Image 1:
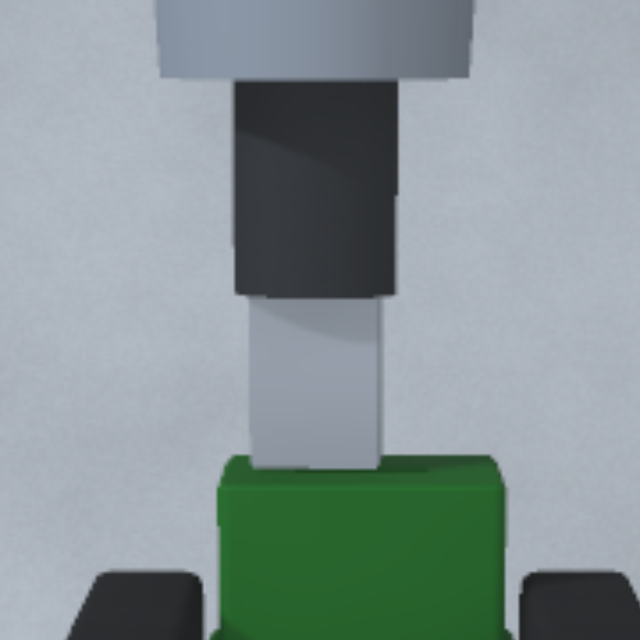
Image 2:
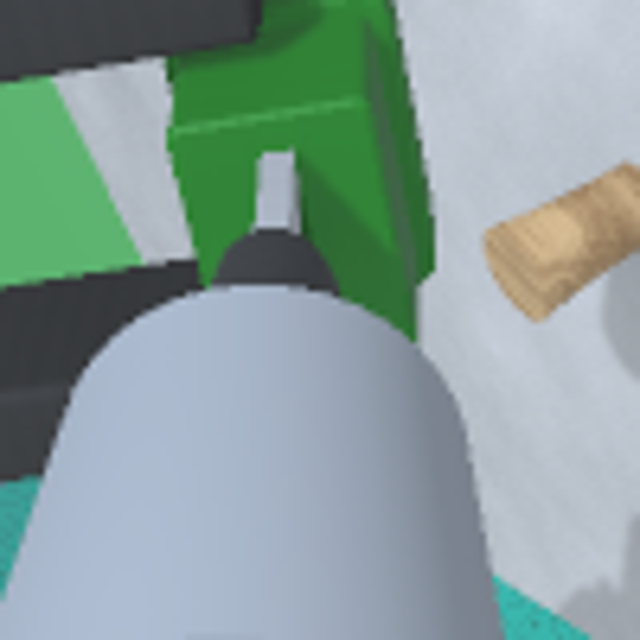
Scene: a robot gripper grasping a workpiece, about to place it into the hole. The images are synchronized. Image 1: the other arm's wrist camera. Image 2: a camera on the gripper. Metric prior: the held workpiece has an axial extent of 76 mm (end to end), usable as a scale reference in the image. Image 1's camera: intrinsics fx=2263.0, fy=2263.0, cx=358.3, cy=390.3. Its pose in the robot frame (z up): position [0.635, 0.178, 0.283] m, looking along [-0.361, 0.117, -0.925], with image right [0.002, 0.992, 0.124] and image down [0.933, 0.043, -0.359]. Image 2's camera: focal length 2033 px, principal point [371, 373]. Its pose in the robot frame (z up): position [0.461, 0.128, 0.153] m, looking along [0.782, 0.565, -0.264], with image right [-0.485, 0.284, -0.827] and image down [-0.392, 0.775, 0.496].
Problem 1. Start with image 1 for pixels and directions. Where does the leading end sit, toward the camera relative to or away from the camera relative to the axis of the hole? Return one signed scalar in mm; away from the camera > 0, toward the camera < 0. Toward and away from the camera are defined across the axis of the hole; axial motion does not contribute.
-0.2

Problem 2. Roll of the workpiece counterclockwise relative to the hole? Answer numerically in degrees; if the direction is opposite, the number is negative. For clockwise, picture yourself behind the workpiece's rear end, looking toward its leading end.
-7
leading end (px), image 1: [315, 466]
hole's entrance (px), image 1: [361, 469]
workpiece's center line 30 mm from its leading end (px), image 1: [314, 81]
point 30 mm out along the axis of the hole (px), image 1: [361, 85]
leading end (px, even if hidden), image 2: [283, 214]
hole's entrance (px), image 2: [297, 256]
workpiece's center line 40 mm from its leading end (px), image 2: [257, 576]
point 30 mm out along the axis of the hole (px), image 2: [282, 512]
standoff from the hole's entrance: 0.3 mm
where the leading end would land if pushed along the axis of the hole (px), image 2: [284, 212]
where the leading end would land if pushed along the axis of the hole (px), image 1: [315, 470]
